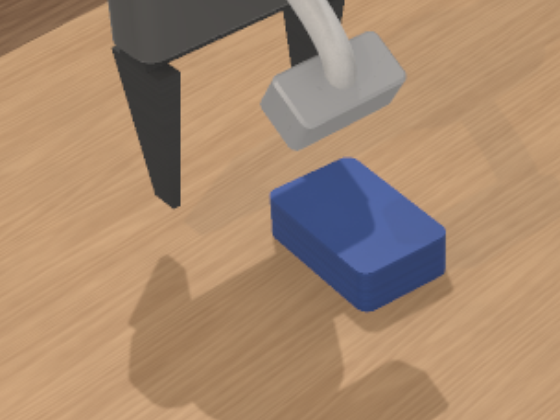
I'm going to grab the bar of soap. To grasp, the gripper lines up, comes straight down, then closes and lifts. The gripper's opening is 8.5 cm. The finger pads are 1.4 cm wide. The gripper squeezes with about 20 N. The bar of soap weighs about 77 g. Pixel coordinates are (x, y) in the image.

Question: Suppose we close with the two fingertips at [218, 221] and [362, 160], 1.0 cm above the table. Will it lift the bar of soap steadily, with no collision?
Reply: No.
